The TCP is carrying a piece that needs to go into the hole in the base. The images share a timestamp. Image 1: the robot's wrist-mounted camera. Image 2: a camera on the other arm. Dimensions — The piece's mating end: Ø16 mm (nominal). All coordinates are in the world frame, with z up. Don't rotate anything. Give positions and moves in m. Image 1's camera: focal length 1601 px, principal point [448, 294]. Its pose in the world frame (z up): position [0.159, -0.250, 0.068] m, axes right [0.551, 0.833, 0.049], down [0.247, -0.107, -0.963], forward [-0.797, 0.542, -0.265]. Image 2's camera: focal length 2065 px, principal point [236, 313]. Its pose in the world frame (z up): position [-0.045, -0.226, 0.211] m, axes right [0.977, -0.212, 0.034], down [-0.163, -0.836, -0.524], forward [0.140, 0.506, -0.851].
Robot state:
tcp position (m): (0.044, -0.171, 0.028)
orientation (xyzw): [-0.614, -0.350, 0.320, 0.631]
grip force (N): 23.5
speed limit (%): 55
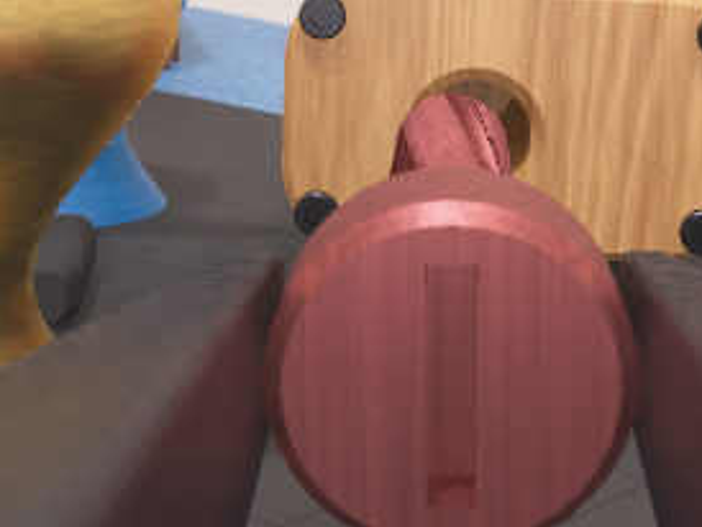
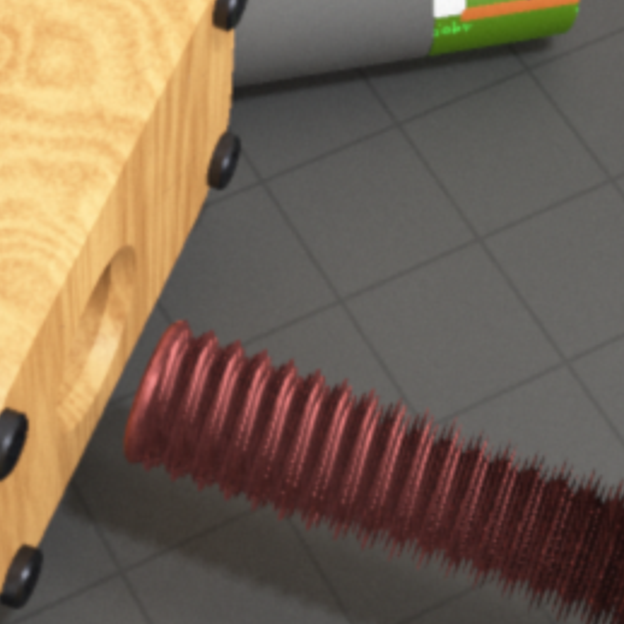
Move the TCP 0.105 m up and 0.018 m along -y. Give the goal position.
(0.044, -0.189, 0.133)
